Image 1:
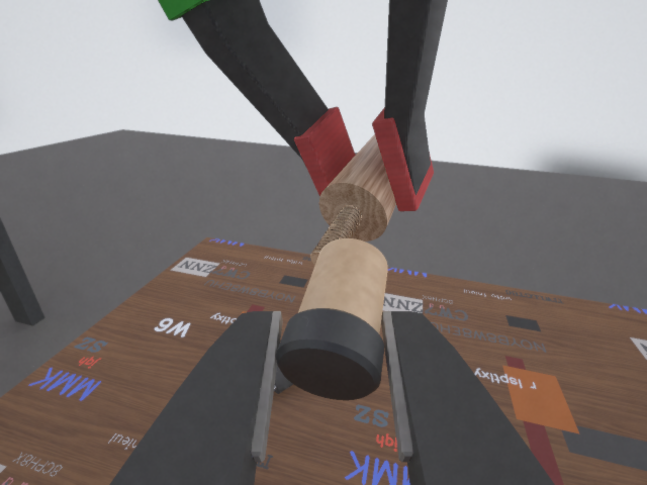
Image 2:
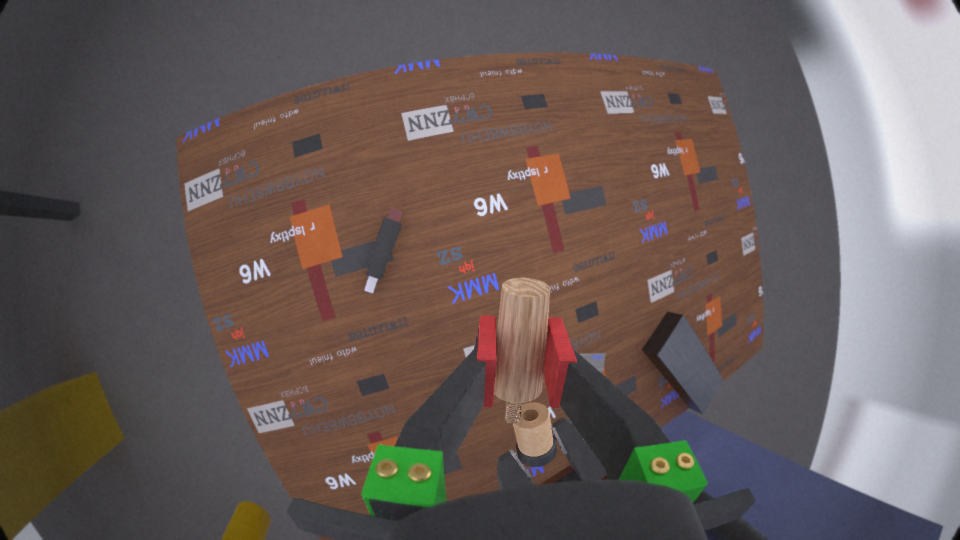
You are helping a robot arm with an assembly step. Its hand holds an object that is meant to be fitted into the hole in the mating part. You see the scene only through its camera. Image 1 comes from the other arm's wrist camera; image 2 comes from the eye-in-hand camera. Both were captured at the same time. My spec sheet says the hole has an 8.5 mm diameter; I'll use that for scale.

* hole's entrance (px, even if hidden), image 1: [352, 264]
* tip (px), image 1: [321, 261]
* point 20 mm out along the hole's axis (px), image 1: [362, 222]
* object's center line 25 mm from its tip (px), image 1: [354, 210]
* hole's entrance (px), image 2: [530, 415]
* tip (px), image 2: [512, 418]
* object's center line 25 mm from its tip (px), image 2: [516, 382]
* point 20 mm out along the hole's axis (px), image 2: [525, 387]
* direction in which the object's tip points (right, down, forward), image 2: [-0.03, 0.93, 0.36]
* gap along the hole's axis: 1 mm
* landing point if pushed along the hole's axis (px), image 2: [512, 420]
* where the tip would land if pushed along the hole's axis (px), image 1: [320, 263]
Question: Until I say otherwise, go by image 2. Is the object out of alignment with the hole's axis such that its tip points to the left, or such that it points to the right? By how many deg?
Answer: left, 13.7°
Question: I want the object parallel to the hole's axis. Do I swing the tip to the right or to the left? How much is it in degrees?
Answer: right, 13.7°
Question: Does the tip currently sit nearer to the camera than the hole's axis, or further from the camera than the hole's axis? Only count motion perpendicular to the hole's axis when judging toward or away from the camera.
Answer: nearer
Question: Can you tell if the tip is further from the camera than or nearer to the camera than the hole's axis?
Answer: nearer
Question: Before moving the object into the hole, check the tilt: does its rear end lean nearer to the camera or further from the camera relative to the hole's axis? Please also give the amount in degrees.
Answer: nearer, 1.1°
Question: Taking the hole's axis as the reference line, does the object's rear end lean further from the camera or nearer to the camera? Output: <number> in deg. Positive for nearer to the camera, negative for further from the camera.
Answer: 1.1
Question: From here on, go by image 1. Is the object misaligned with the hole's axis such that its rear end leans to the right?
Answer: yes
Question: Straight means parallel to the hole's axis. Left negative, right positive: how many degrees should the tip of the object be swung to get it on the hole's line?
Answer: 11.7°
